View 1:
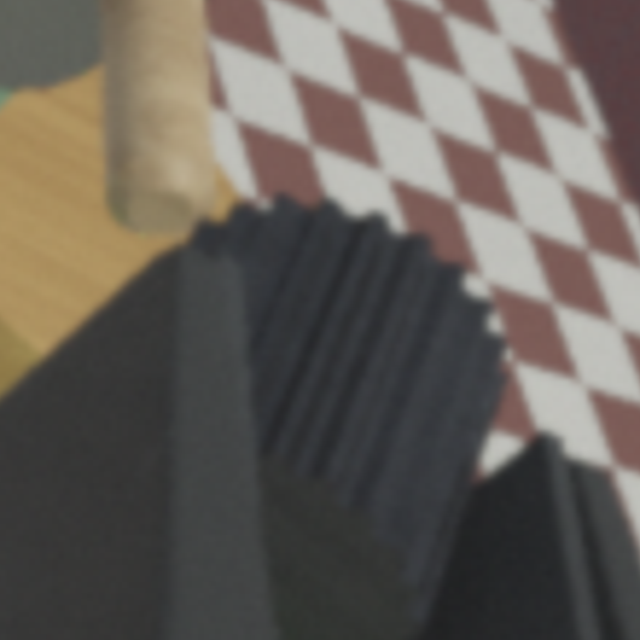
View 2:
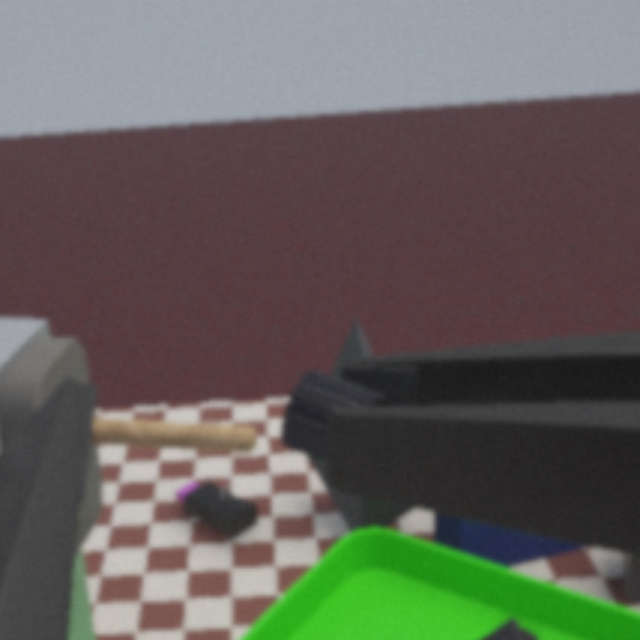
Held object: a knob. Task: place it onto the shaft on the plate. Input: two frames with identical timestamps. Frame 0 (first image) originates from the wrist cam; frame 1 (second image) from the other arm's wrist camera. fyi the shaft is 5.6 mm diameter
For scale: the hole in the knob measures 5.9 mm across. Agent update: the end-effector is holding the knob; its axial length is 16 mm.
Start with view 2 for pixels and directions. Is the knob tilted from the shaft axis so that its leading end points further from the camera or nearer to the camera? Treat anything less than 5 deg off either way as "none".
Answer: Further
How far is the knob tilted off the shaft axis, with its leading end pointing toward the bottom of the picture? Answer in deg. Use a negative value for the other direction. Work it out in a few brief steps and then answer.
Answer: Leading end at [299, 408]
10 mm back along its center line: [342, 425]
If it were straight, that would be at [347, 410]
The difference has a component of 14.6 px toward the bottom of the picture
At about 4.87 px/mm, that's 14.6 / 4.87 = 3.0 mm
Its tail end leans asin(3.0 / 10) = 17° that way, so its leading end points toward the top of the picture
Answer: -17
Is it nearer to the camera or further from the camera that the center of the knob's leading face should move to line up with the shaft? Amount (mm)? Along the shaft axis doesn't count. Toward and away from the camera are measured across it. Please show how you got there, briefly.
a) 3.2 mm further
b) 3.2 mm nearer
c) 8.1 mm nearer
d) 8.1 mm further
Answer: View 2: leading end at [299, 408], shaft at [255, 440]
View 1: leading end at [330, 337], shaft at [161, 212]
Let g be the gap along the axis, d the offset away from view 2's camera, and s the offset downward in view 2
s ≈ -7.0 mm
In view 2 it looks 9.0 mm out along the axis: 0.98 g + 0.21 d = 9.0
In view 1 it looks 6.3 mm out along the axis: 0.69 g + 0.68 d + 0.25 s = 6.3
Solving: g = 8.5 mm, d = 3.2 mm
Answer: b
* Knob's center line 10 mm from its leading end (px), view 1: [269, 481]
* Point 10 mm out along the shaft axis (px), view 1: [167, 359]
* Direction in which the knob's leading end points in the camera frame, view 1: [0.32, -0.52, 0.79]
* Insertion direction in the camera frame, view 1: [-0.02, -0.59, 0.81]
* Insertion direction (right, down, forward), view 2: [-0.97, -0.03, 0.25]
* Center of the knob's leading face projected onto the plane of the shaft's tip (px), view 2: [260, 406]
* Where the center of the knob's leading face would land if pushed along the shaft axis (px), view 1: [317, 213]
